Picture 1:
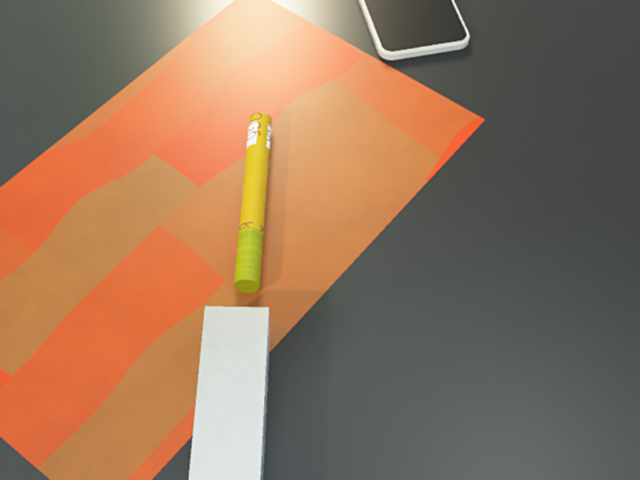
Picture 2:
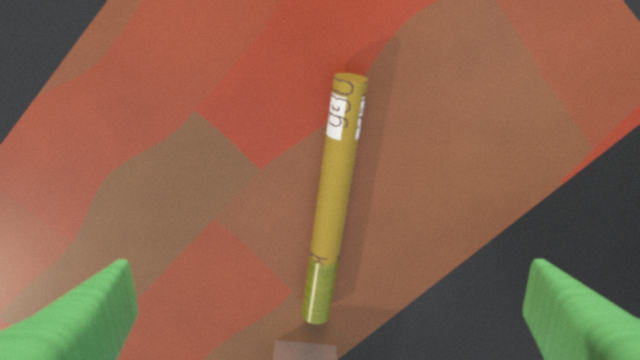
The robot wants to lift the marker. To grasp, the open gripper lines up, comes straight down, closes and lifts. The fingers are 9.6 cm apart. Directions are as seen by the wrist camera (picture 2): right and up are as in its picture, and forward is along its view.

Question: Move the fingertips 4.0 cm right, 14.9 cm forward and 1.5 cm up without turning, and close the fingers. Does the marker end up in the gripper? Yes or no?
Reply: No

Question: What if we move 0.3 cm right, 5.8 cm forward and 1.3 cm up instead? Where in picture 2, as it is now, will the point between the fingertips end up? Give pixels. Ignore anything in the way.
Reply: [336, 216]

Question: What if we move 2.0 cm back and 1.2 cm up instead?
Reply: [331, 247]
